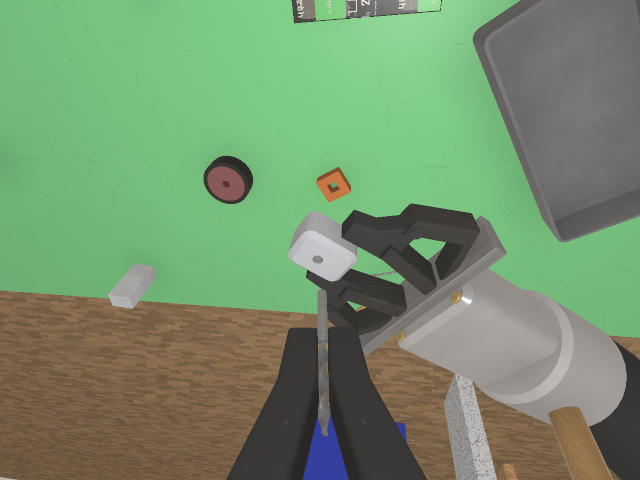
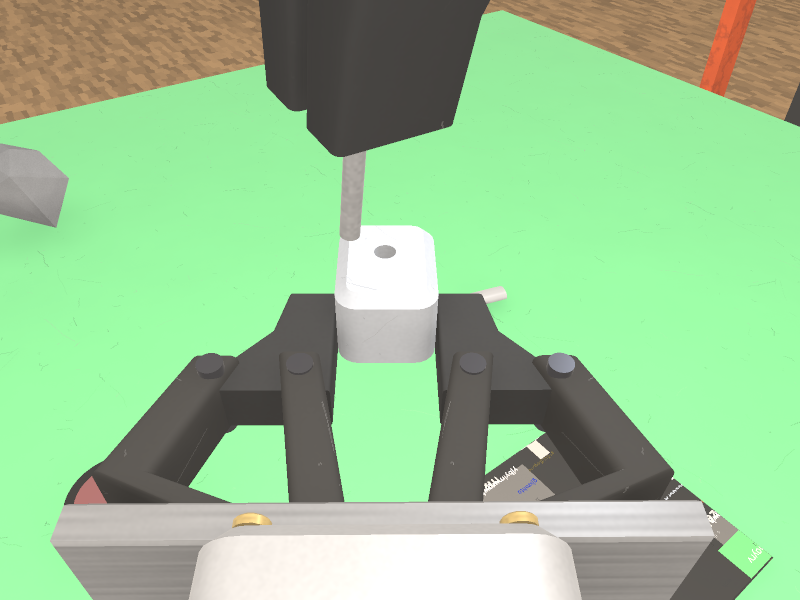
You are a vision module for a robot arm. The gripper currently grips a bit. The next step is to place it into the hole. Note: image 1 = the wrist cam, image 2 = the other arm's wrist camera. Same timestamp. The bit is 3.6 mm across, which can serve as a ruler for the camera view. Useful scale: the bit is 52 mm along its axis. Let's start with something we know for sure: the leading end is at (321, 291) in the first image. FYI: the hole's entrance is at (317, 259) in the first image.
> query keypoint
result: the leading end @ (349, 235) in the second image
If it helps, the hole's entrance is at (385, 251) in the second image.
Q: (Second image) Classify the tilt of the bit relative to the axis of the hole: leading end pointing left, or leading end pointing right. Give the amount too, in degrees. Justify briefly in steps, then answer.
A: Leading end at (349, 235)
10 mm back along its center line: (352, 189)
If it were straight, that would be at (347, 186)
The difference has a component of 5.0 px right
At about 6.1 px/mm, that's 5.0 / 6.1 = 0.8 mm
Its tail end leans asin(0.8 / 10) = 5° that way, so its leading end points left
Final answer: Left, 5°
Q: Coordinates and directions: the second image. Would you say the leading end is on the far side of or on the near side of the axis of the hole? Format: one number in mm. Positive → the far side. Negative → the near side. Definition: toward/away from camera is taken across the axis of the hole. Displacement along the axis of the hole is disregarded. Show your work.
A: The second image: leading end at (349, 235), hole at (385, 251)
The first image: leading end at (321, 291), hole at (317, 259)
Let g be the gap along the axis, d the offset away from the second image's camera, and s the offset to the right in the second image
s ≈ -6.4 mm
In the second image it looks 2.8 mm out along the axis: 0.8 g + 0.6 d + 0.02 s = 2.8
In the first image it looks 3.8 mm across the axis (right is positive): -0.92 d + 0.38 s = 3.8
Solving: g = 8.7 mm, d = -6.8 mm
Final answer: -6.8
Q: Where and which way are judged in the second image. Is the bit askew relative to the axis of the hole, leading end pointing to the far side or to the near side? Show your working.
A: Leading end at (349, 235)
10 mm back along its center line: (352, 189)
If it were straight, that would be at (347, 186)
The difference has a component of 2.9 px to the near side
At about 3.24 px/mm, that's 2.9 / 3.24 = 0.9 mm
Its tail end leans asin(0.9 / 10) = 5° that way, so its leading end points to the far side
Final answer: Far side
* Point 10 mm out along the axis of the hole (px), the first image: (314, 277)
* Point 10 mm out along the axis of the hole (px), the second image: (385, 207)
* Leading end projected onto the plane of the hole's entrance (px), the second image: (351, 274)
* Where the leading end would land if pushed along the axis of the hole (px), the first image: (324, 276)
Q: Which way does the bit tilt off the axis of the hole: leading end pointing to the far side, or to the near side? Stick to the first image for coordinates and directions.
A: Far side
